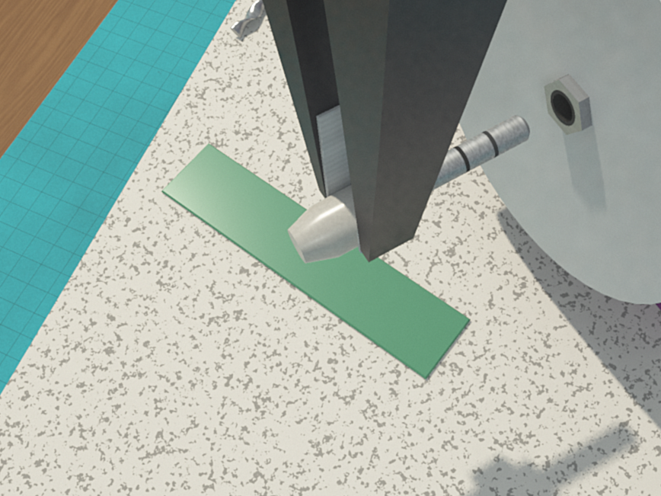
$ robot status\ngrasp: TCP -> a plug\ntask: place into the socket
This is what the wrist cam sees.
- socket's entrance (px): [562, 108]
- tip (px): [524, 126]
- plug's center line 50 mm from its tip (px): [331, 227]
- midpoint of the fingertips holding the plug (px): [365, 217]
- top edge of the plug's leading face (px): [519, 117]
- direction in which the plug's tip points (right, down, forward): [0.87, -0.47, 0.15]
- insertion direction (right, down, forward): [0.86, -0.47, 0.19]
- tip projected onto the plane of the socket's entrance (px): [564, 104]
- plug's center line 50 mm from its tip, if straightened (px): [332, 226]
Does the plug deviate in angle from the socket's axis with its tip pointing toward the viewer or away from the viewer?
toward
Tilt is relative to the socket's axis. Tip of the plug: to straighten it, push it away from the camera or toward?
Away
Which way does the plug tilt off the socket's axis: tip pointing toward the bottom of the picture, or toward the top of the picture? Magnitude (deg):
0°
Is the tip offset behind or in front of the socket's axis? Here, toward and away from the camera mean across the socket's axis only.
in front
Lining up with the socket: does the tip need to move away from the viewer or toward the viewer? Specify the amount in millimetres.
away, 1.5 mm
